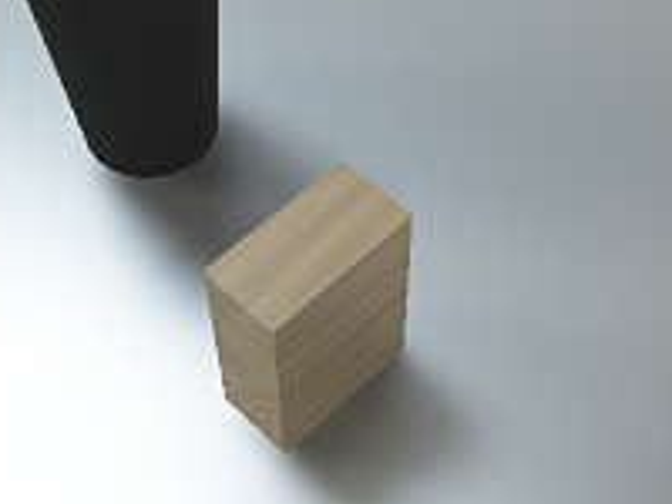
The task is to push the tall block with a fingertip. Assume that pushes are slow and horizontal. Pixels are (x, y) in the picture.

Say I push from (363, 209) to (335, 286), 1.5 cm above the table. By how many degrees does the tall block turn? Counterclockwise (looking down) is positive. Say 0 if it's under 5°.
0
